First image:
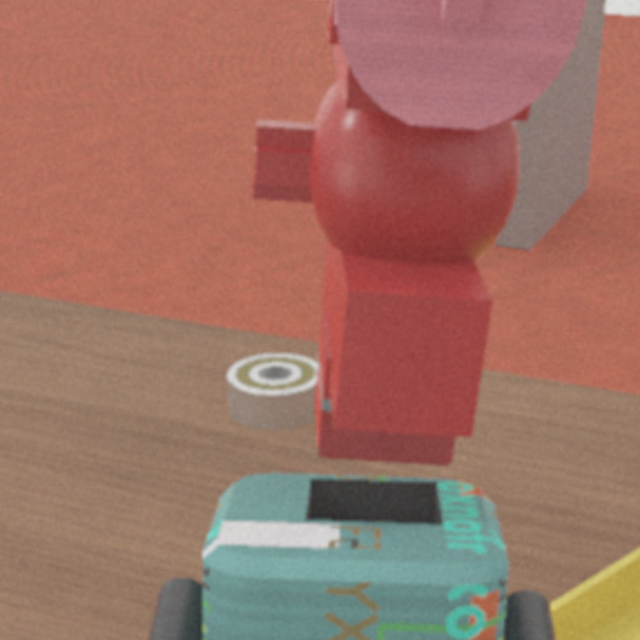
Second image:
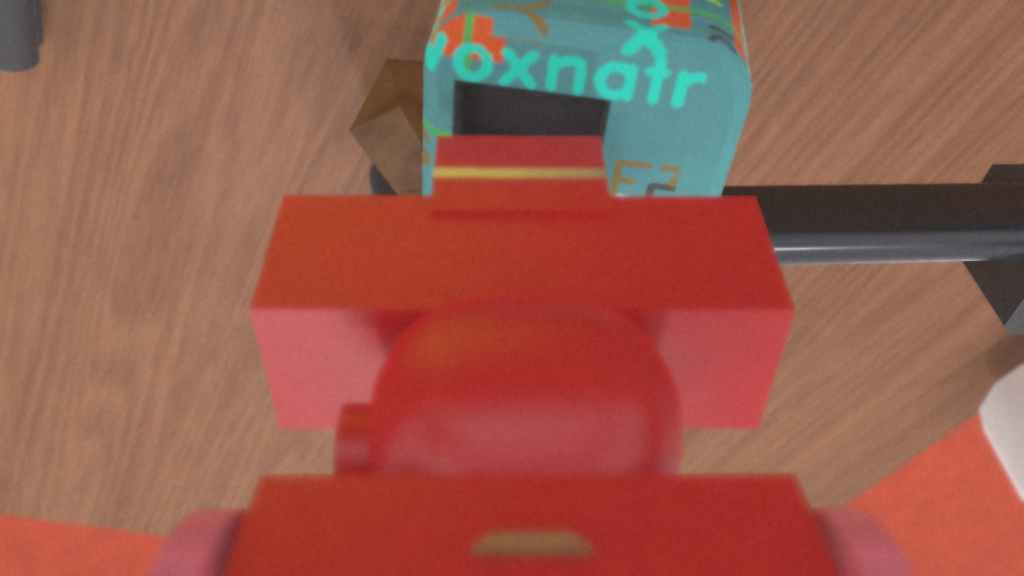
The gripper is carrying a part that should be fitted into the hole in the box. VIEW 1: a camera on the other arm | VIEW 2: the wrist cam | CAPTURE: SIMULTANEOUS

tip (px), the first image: [379, 437]
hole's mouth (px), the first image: [373, 500]
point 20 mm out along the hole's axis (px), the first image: [380, 345]
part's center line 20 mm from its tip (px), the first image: [397, 281]
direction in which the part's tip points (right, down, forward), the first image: [-0.06, 0.87, 0.49]
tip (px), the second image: [517, 197]
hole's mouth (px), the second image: [525, 153]
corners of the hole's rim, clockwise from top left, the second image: [454, 79], [611, 100], [588, 218], [449, 200]
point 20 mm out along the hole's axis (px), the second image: [505, 277]
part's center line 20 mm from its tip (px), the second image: [520, 331]
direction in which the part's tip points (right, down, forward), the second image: [-0.01, -0.67, 0.74]
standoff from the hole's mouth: 8.4 mm
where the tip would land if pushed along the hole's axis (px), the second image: [525, 150]
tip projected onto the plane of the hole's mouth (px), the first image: [377, 500]

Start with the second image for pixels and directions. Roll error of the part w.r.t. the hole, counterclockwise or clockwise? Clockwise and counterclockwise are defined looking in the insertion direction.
counterclockwise

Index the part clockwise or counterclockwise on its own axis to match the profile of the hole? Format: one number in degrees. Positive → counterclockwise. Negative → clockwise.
-4

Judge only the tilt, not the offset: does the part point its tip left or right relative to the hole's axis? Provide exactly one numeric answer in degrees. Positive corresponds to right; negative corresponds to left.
-6

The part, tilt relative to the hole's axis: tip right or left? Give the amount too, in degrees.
6 degrees left

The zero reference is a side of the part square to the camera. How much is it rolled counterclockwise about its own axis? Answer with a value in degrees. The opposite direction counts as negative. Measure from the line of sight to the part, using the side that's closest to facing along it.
-2

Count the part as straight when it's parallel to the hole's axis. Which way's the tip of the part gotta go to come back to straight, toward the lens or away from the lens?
Toward

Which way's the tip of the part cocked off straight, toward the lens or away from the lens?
Away
